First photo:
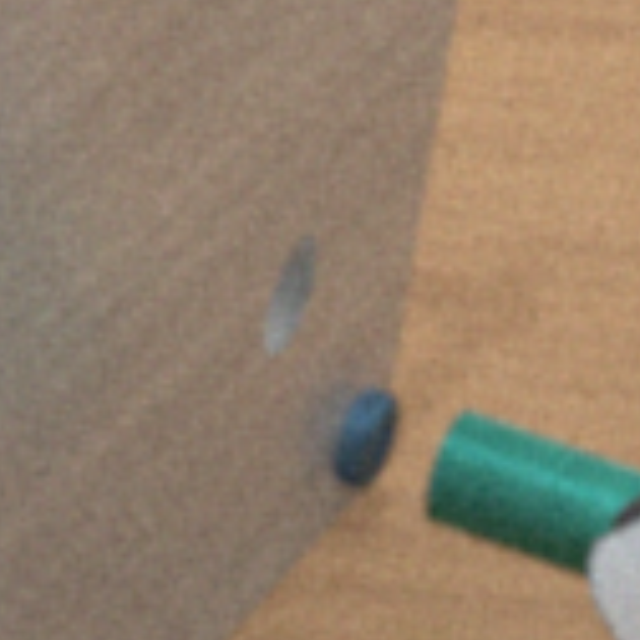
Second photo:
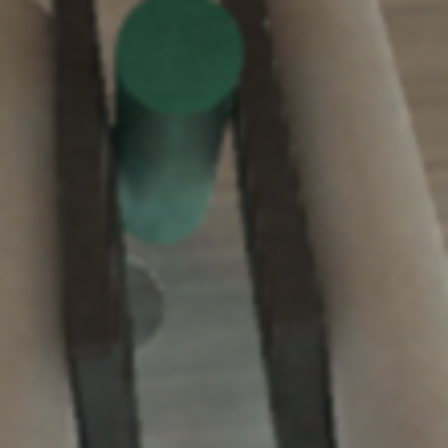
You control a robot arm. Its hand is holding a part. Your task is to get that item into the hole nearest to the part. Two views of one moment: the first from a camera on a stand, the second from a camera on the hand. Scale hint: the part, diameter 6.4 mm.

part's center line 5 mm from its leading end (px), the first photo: [535, 496]

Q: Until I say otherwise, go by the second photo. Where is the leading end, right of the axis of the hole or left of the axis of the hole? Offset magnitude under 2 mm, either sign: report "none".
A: right

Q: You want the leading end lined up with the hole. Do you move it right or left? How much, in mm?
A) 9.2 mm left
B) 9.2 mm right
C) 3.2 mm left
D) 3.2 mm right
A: C
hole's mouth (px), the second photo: [113, 303]
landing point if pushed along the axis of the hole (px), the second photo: [160, 226]
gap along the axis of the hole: 11.5 mm

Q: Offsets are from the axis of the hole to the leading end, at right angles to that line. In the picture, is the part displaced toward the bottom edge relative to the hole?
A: No

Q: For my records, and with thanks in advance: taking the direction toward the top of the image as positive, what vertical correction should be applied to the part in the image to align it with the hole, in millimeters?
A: -5.1 mm
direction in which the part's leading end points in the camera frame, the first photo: [-0.85, -0.31, 0.43]
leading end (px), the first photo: [449, 465]
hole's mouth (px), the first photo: [291, 294]

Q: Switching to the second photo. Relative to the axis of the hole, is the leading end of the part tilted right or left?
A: left

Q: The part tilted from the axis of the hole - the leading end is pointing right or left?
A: left
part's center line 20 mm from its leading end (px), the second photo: [168, 126]
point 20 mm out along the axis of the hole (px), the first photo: [637, 410]
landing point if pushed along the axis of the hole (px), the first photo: [252, 397]
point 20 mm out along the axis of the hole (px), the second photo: [106, 252]
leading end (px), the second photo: [159, 194]
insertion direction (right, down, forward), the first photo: [-0.86, -0.30, 0.40]
